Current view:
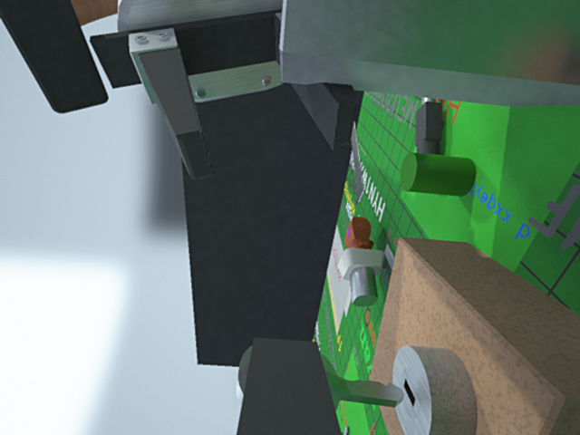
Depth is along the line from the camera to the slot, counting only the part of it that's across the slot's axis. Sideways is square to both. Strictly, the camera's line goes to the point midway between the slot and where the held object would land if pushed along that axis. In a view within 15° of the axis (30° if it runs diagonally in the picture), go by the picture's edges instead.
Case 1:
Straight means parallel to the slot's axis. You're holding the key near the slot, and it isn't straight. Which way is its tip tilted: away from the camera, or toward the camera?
away
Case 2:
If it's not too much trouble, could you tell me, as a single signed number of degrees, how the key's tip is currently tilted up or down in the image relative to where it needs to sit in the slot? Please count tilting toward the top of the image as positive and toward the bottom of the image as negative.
-4°
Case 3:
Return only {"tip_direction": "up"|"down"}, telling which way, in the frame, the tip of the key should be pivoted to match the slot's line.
{"tip_direction": "up"}
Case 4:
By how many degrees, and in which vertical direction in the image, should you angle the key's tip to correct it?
4° up
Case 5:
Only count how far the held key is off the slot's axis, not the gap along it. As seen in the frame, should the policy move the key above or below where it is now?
Above
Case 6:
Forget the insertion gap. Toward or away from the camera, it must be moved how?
Away from the camera
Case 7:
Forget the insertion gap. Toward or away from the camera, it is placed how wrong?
Too much toward the camera
